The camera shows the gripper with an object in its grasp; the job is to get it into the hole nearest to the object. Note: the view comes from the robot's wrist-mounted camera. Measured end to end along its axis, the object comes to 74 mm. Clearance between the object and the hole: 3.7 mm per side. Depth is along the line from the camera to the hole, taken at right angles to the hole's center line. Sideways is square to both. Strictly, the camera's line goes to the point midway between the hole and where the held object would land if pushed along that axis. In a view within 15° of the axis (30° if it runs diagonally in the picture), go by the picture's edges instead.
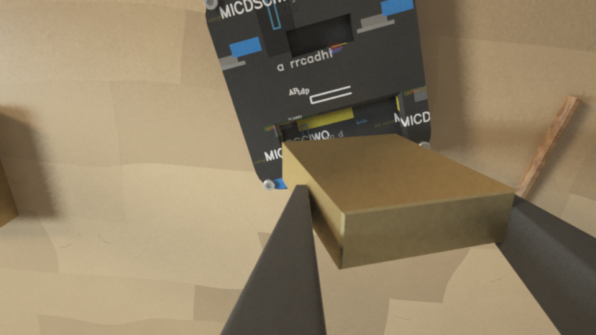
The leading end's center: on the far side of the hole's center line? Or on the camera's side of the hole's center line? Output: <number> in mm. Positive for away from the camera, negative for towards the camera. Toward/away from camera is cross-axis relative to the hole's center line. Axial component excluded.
1.9

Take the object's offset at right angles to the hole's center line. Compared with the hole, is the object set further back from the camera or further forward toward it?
Further back

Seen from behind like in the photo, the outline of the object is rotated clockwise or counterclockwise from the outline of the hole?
clockwise

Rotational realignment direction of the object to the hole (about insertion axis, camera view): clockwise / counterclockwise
counterclockwise

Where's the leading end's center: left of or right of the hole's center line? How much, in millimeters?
5.4 mm left

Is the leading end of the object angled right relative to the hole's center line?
no

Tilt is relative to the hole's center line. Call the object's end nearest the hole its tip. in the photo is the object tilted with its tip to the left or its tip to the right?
left
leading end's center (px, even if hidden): (339, 155)
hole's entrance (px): (342, 134)
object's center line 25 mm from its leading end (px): (361, 173)
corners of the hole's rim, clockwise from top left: (278, 126), (398, 96), (405, 142), (291, 169)
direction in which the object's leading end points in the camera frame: [-0.26, -0.33, 0.91]
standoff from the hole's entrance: 23.8 mm
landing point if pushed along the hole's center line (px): (334, 141)
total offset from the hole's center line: 5.7 mm
